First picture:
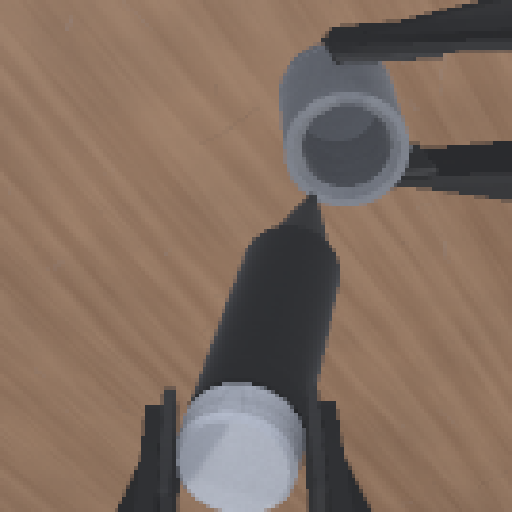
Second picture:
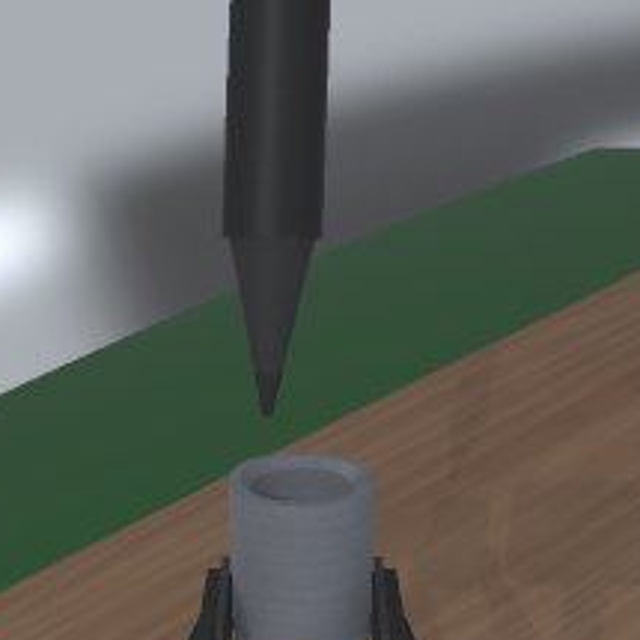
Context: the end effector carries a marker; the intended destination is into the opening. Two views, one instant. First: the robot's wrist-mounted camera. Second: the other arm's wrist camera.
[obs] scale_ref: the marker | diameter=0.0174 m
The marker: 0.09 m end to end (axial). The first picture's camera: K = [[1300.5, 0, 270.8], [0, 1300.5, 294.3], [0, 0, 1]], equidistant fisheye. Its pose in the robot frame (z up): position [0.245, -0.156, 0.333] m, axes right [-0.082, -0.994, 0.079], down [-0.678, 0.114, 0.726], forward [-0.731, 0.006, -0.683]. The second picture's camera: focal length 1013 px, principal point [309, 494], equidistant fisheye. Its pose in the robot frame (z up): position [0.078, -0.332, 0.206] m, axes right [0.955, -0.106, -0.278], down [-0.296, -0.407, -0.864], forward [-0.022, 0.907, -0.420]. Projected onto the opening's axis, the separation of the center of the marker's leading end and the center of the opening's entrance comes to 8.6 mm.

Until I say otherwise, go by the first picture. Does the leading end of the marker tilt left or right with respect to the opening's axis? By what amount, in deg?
10 degrees right

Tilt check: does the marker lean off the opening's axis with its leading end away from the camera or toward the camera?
Away

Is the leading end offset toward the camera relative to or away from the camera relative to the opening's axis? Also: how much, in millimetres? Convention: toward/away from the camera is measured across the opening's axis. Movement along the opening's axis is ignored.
5 mm away

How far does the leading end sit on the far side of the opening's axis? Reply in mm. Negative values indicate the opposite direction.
+5

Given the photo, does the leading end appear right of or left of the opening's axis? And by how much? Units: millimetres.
8 mm left

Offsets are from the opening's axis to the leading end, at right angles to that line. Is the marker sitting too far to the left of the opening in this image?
Yes

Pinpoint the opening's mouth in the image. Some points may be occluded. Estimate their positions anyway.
[347, 150]

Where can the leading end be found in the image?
[312, 197]

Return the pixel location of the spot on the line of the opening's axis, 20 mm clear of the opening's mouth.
[356, 194]

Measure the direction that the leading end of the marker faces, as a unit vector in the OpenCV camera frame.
[0.15, -0.47, 0.87]

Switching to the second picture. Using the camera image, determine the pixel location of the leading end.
[267, 416]

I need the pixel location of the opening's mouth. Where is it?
[302, 477]

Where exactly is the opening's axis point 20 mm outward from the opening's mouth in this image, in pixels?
[302, 365]

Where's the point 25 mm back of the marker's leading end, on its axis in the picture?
[271, 273]

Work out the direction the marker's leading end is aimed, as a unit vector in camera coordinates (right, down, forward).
[-0.03, 0.98, 0.22]

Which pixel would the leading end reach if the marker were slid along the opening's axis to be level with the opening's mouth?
[267, 462]

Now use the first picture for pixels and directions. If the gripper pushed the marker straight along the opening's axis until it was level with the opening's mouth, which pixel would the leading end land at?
[310, 178]

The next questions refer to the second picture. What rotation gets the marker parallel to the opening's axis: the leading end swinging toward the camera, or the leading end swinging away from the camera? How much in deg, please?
10 degrees away

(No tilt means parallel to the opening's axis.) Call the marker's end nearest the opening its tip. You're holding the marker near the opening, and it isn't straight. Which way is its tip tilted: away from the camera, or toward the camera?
toward
